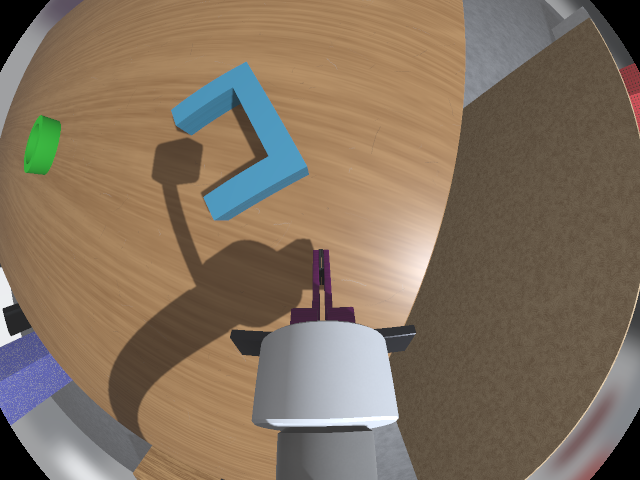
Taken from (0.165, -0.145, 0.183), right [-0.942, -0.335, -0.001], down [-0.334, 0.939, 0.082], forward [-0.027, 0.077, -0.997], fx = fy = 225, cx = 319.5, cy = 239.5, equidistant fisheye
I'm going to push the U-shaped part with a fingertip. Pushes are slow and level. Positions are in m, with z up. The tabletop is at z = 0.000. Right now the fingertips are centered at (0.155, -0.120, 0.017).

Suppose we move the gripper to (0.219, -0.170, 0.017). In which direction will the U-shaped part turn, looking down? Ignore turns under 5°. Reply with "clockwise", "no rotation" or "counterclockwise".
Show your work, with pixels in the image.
The push goes from (321, 257) to (264, 168).
In the image, it goes mostly up.
The center of mass is at (243, 131).
The push's line passes through the center of mass.
Pushing up, through the center of mass, slides it with almost no turn.
Answer: no rotation
